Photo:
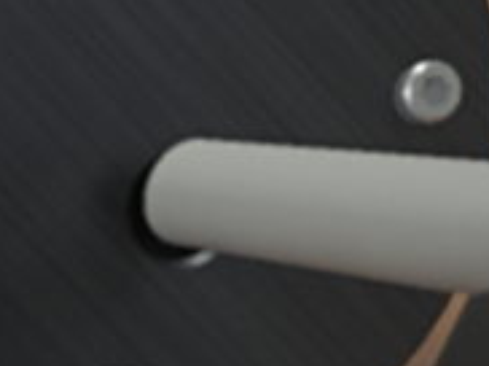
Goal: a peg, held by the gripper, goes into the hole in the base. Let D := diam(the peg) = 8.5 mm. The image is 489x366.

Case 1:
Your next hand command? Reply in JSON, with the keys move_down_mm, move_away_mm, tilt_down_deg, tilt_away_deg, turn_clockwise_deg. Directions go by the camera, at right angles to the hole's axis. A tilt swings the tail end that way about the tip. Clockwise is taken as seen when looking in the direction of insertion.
{"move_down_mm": 1.2, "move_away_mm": 1.2, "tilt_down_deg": -16, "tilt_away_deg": -7, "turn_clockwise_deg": 0}
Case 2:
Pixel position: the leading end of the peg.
[189, 192]
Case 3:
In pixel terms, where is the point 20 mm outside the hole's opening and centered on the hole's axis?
[330, 168]
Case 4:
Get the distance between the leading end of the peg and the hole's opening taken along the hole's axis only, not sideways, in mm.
3.8 mm
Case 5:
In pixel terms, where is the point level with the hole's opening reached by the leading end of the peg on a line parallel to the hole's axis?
[165, 199]
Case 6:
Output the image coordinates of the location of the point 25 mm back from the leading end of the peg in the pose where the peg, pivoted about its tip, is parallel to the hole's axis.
[397, 131]
